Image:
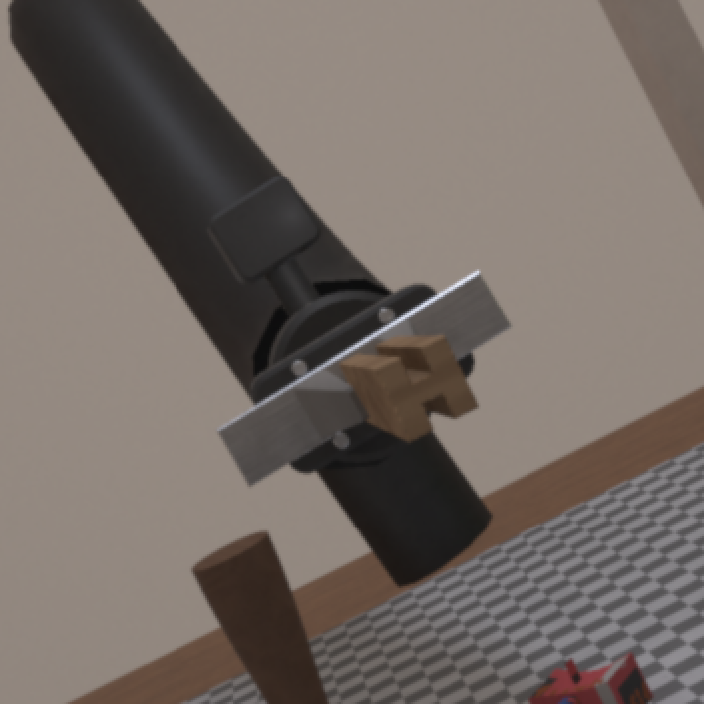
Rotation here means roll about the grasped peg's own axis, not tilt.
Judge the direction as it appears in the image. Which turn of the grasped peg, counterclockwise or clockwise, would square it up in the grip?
Counterclockwise
